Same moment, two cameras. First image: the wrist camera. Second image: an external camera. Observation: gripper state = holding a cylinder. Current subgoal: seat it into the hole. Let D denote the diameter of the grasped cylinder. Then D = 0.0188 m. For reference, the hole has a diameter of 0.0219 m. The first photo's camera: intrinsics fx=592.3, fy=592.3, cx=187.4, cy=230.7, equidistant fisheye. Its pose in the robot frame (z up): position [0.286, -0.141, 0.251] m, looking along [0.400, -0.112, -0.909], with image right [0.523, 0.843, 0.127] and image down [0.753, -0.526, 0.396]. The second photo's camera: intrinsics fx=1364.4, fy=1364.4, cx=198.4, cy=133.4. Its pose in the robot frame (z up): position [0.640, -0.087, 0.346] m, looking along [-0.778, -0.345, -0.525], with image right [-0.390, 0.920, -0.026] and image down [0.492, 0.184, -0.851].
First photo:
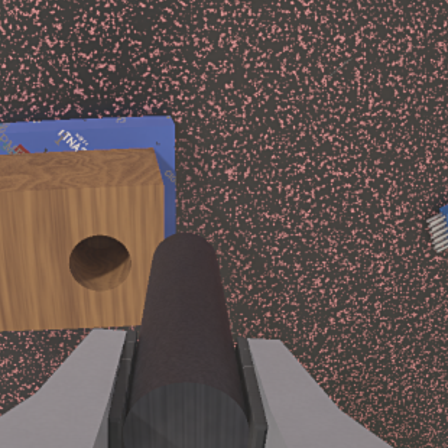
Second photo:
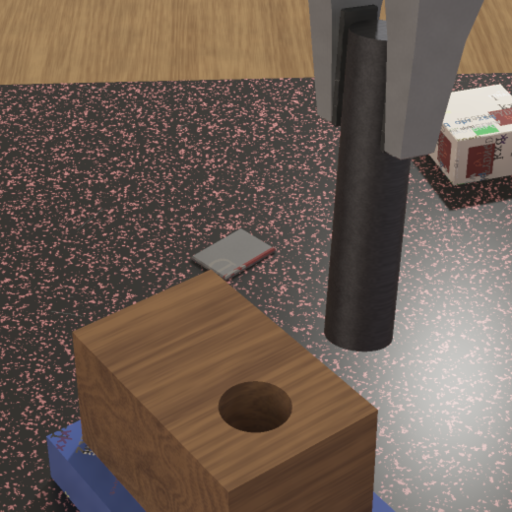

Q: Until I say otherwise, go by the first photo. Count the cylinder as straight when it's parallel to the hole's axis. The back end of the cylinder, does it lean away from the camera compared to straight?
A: No
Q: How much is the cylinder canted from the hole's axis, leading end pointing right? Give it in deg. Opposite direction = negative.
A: 6.2
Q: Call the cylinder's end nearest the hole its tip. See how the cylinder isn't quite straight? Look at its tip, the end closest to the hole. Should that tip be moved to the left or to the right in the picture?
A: Left
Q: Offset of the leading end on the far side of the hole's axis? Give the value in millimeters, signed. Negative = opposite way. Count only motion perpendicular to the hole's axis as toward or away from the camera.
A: -14.6
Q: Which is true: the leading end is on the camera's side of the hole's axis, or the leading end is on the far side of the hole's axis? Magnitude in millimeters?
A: camera's side, 14.6 mm
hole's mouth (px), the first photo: (100,263)
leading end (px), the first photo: (184,264)
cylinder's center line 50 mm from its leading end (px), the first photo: (185,336)
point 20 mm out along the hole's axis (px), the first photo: (99,291)
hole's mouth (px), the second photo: (255,406)
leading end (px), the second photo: (358,334)
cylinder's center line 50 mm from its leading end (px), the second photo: (373,165)
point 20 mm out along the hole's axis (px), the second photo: (254,354)
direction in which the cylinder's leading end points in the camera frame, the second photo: [-0.04, 0.94, 0.35]
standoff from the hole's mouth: 36.1 mm
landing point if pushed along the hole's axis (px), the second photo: (353,431)
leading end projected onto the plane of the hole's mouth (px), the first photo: (171,216)
